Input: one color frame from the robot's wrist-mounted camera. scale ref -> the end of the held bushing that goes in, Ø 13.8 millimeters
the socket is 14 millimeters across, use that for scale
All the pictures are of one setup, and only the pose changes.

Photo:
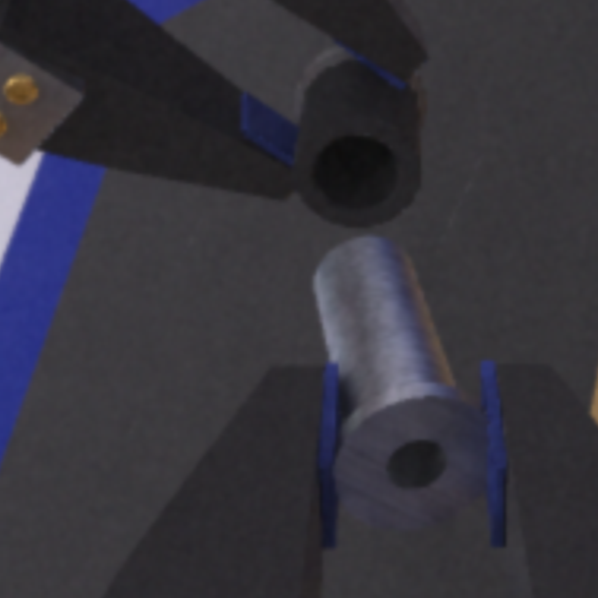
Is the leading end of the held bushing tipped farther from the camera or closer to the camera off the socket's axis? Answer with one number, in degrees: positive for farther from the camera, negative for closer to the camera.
1
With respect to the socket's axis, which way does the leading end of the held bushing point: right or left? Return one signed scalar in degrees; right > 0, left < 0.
-11
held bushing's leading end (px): (364, 279)

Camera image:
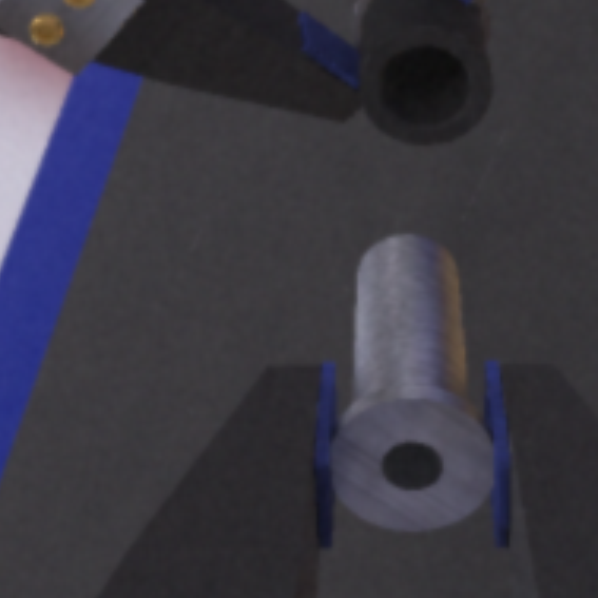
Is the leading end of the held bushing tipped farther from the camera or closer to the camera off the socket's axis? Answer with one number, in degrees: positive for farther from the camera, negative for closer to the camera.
0
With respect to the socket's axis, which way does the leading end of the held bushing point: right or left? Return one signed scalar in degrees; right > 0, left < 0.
0
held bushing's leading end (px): (407, 277)

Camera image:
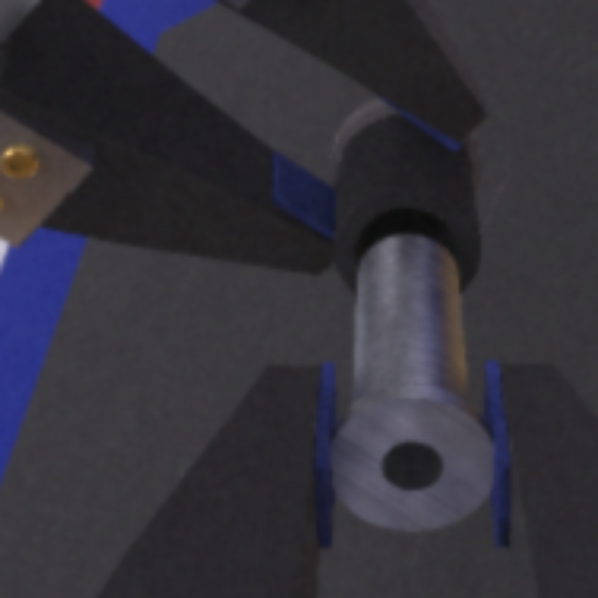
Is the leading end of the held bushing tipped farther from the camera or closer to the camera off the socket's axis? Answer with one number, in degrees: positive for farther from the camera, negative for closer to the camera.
0
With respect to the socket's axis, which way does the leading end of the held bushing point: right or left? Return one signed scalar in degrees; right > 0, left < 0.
0
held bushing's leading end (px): (407, 277)

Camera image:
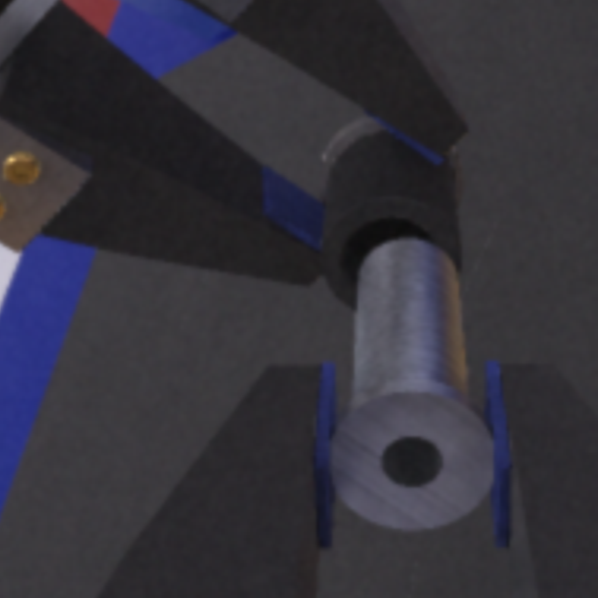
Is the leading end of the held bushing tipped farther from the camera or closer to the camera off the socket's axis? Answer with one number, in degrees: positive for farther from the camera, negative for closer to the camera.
0
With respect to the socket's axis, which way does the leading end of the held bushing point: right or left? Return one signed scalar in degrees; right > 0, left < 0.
0
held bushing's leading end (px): (408, 282)

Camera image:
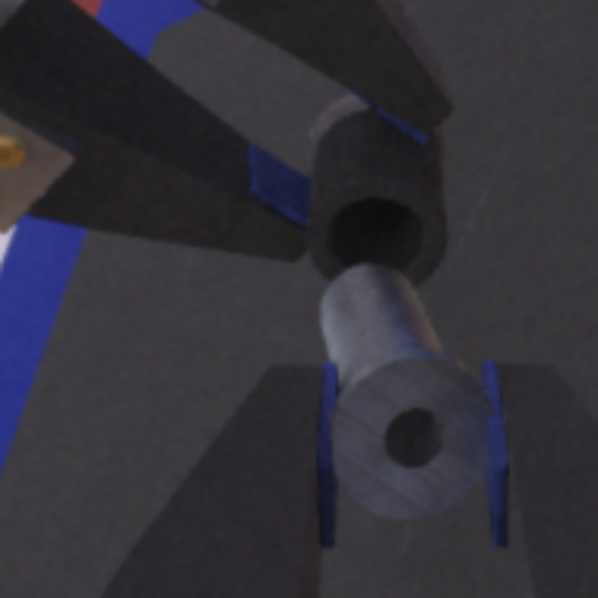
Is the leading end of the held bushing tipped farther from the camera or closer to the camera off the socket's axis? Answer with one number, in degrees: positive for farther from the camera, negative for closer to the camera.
15
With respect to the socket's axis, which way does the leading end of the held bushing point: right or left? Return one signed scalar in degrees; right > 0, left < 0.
-9
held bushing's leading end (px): (369, 311)

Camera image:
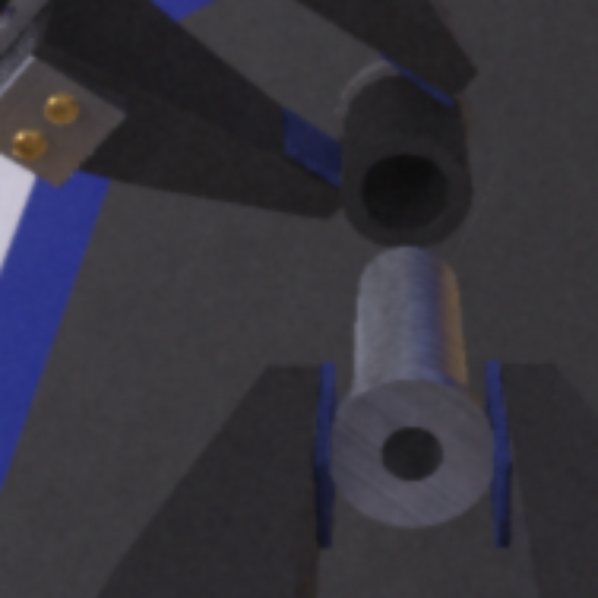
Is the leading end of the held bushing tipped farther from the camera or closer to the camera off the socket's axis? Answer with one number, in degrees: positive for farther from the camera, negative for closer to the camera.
7
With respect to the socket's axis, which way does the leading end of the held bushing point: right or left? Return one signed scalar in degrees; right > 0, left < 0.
0
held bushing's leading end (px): (408, 292)

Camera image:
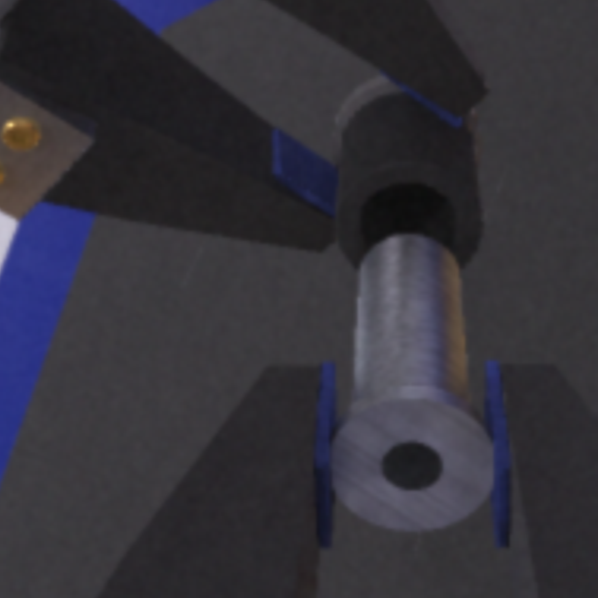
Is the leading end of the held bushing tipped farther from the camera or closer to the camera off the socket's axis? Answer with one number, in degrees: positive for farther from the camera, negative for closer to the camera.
0
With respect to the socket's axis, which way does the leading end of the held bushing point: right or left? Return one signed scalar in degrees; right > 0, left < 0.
0
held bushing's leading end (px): (409, 277)
